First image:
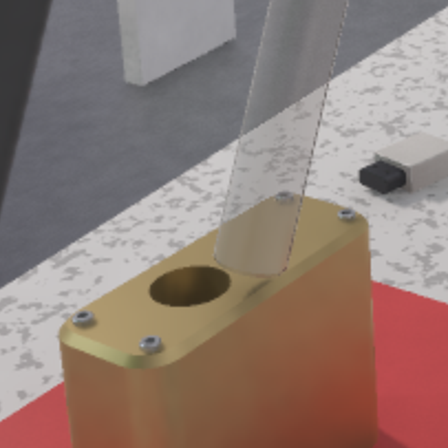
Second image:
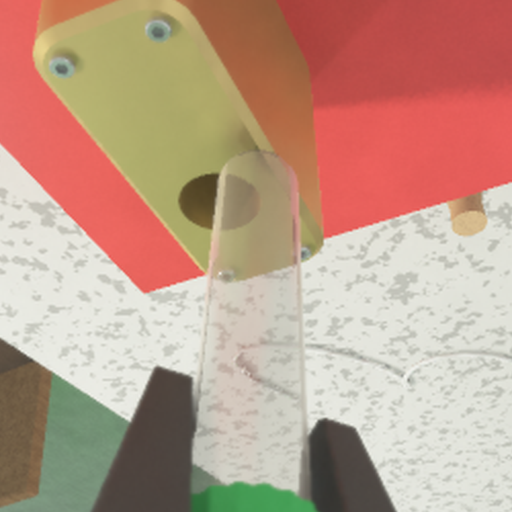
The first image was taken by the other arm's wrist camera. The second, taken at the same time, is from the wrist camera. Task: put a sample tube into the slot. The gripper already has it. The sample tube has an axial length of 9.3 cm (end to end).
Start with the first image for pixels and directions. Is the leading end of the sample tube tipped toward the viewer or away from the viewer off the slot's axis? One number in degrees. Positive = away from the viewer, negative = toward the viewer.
-9

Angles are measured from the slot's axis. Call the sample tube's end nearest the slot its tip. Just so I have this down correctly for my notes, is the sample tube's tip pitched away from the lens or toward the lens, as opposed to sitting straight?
Toward

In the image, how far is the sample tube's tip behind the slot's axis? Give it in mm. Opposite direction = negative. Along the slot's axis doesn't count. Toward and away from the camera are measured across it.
-3.5
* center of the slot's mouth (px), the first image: [190, 285]
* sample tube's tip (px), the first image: [249, 265]
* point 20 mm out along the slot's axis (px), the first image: [182, 193]
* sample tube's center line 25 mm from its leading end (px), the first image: [277, 142]
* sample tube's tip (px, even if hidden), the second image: [258, 185]
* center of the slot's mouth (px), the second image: [219, 202]
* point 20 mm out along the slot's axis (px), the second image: [220, 283]
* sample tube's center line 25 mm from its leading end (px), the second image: [255, 255]
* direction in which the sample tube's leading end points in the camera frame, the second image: [-0.08, -0.63, 0.77]
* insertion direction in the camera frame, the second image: [-0.09, -0.85, 0.52]
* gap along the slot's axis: 4.7 mm
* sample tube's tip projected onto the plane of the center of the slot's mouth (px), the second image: [257, 166]
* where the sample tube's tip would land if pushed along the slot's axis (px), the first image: [251, 286]

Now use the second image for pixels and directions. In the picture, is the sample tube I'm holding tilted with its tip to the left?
No

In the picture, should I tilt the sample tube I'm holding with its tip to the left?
Yes
